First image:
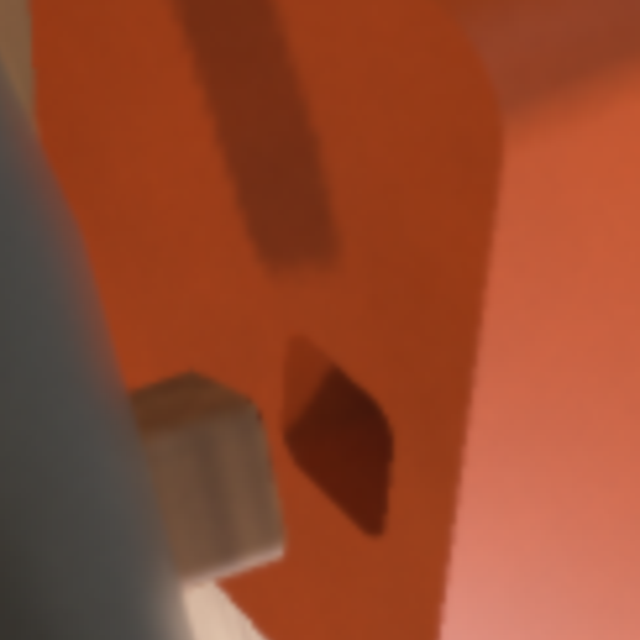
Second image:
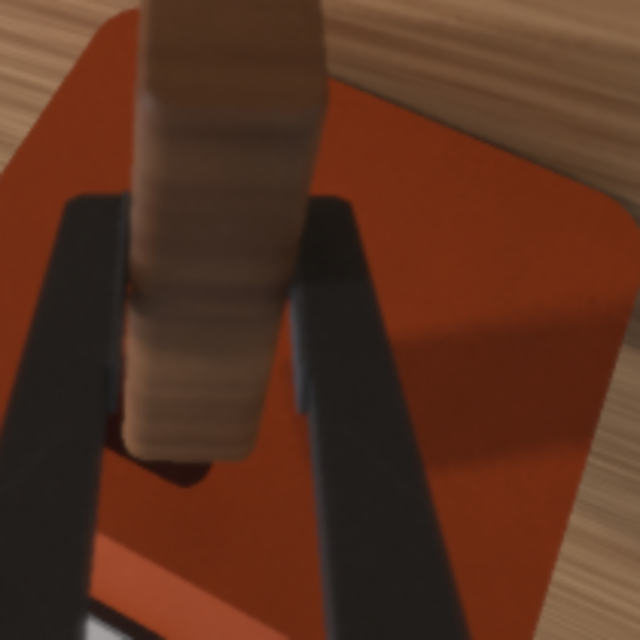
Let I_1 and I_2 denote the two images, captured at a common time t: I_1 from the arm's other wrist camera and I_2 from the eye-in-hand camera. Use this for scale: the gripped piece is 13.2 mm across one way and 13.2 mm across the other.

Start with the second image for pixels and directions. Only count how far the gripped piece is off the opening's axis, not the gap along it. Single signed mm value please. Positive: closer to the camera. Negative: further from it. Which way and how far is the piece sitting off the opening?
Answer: 2.7
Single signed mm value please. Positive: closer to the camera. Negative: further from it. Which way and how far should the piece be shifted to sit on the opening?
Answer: -2.7
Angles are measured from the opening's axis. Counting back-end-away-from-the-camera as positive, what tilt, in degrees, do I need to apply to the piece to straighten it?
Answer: -6 degrees
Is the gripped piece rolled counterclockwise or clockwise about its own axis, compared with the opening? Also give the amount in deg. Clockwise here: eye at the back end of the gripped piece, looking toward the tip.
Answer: Counterclockwise, 26°
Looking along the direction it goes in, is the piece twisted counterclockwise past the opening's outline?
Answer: Yes.
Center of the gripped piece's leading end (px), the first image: (240,460)
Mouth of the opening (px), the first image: (334,435)
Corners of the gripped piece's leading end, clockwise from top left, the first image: (193,371), (260,403), (290,554), (222,512)
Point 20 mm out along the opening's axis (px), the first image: (118,532)
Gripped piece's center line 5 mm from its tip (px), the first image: (181,481)
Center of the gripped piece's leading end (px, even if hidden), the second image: (190,398)
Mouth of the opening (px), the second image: (168,405)
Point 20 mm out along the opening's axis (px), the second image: (166,335)
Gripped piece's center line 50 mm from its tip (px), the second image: (225,100)
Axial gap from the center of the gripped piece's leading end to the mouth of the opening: 9.8 mm
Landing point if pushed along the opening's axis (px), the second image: (190,429)
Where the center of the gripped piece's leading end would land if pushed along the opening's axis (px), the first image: (346,413)
